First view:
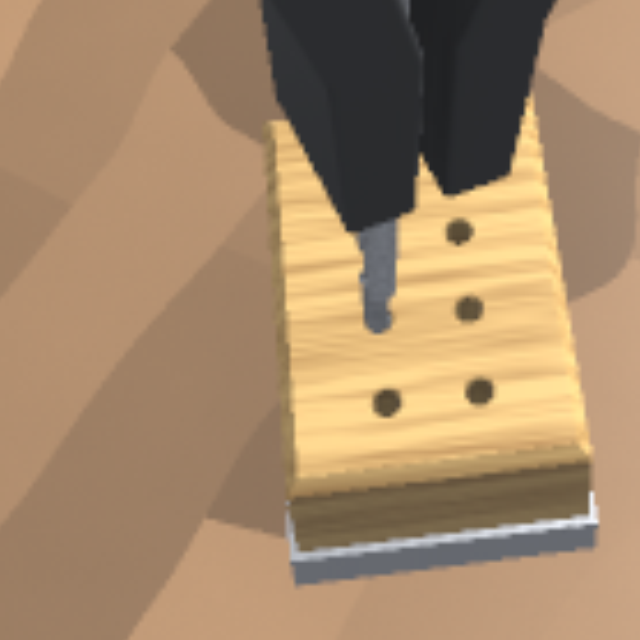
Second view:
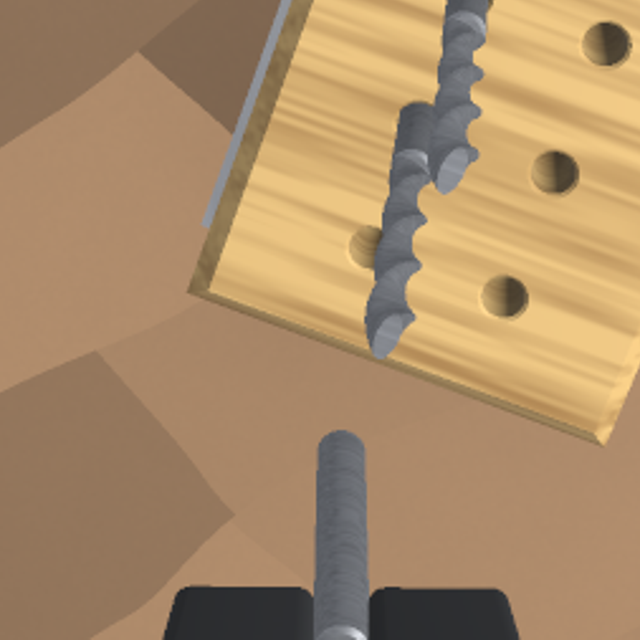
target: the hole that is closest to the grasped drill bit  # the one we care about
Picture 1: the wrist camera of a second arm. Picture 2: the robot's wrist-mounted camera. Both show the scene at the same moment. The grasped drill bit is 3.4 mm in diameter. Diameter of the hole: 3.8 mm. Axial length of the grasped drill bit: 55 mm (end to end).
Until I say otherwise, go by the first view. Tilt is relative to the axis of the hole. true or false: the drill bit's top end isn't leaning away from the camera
false
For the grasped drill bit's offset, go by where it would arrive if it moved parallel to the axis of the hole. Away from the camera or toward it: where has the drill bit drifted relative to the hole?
Toward it
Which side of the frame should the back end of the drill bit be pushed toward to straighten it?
Left
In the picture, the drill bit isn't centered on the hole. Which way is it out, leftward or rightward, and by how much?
Rightward, 0.8 mm
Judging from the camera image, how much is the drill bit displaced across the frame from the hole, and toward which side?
0.8 mm toward the right
